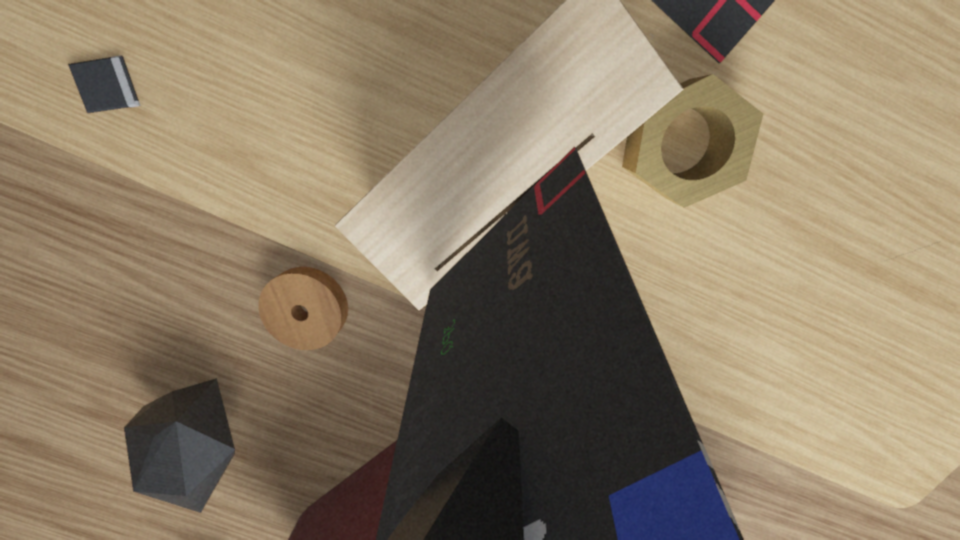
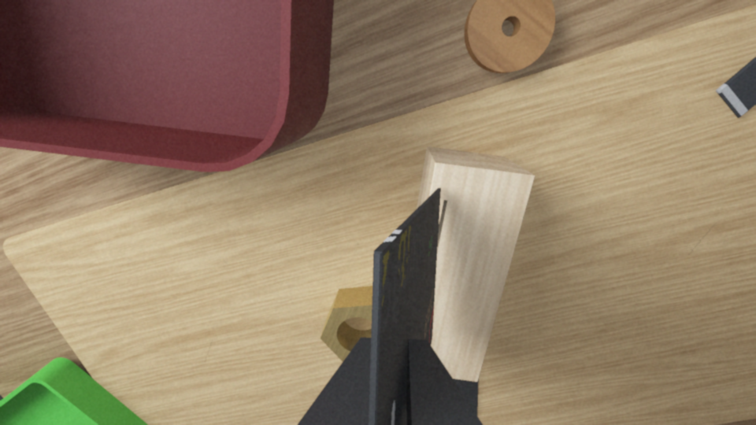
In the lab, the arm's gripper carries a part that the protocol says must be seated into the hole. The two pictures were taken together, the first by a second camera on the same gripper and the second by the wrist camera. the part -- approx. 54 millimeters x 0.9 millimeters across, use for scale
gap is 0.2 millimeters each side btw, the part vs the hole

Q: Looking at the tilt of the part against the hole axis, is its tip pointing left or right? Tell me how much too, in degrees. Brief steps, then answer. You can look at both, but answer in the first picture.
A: Tip at [495, 225]
50 mm back along its center line: [493, 378]
If it were straight, that would be at [486, 307]
The difference has a component of 6.6 px right
At about 6.56 px/mm, that's 6.6 / 6.56 = 1.0 mm
Its tail end leans asin(1.0 / 50) = 1° that way, so its tip points left
Final answer: Left, 1°
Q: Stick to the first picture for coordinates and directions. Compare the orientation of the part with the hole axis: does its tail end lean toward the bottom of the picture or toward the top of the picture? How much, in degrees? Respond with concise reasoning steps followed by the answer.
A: Tip at [495, 225]
50 mm back along its center line: [493, 378]
If it were straight, that would be at [486, 307]
The difference has a component of 76.0 px toward the bottom of the picture
At about 5.83 px/mm, that's 76.0 / 5.83 = 13.0 mm
Its tail end leans asin(13.0 / 50) = 15° that way, so its tip points toward the top of the picture
Final answer: Down, 15°
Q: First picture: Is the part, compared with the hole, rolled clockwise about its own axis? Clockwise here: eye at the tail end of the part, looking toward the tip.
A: No
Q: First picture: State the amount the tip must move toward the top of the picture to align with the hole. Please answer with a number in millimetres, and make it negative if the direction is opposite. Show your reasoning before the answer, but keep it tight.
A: Tip at [495, 225], hole at [509, 206]
Gap along the axis ≈ 6.2 mm
Pushed straight in, it lands at [495, 220]
Its miss has a component of 13.9 px toward the bottom of the picture
Scale that way ≈ 3.73 px/mm
Offset = 13.9 / 3.73 = 3.7 mm
Final answer: 3.7
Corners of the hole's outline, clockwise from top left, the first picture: [436, 266], [589, 135], [592, 139], [439, 269]
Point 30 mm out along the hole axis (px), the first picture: [510, 236]
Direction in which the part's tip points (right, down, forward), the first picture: [0.04, -0.57, 0.82]
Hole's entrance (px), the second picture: [432, 269]
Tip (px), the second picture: [435, 265]
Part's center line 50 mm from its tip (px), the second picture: [415, 333]
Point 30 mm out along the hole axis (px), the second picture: [441, 320]
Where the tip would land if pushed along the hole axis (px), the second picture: [433, 257]
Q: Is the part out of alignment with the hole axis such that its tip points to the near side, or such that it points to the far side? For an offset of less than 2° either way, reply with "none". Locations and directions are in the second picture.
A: Far side
